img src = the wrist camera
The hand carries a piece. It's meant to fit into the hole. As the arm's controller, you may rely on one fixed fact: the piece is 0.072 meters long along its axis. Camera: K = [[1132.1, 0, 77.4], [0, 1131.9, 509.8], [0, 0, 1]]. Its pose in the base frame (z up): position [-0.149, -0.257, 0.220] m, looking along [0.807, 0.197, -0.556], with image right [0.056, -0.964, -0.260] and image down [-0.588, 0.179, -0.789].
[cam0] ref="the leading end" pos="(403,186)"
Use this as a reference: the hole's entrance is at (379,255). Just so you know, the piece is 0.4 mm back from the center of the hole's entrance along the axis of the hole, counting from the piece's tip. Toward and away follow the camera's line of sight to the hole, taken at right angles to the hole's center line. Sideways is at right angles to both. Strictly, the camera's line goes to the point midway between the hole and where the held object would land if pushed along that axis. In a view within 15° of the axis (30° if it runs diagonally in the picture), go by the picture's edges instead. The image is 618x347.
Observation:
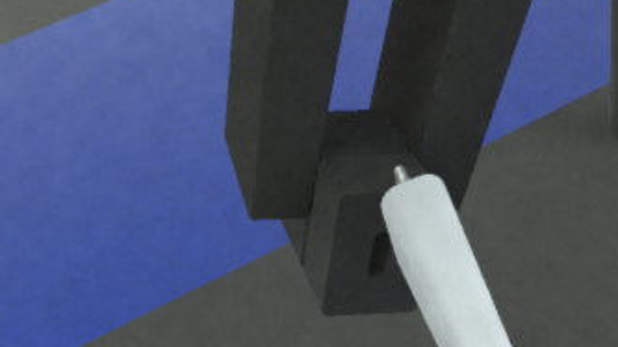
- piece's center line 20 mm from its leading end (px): (447,284)
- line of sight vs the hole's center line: 35°
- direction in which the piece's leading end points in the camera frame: [0.00, -0.68, 0.74]
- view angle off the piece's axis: 30°
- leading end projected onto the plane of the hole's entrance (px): (402,184)
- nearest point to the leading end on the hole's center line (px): (380,257)
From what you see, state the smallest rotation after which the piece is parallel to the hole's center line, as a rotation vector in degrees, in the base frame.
[-1, 0, 5]
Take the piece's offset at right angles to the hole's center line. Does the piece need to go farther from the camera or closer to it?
Farther from the camera, by 6 mm.
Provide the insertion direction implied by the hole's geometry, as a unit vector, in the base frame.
[0.99, 0.10, 0.13]
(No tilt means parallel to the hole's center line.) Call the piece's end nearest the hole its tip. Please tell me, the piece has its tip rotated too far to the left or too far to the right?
Too far to the right.
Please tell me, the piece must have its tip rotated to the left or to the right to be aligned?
To the left.
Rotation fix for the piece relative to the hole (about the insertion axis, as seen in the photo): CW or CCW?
CW
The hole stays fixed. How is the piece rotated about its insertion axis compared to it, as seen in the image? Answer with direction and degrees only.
counterclockwise 25 degrees
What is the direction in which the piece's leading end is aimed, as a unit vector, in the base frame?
[0.99, 0.02, 0.12]
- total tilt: 5°
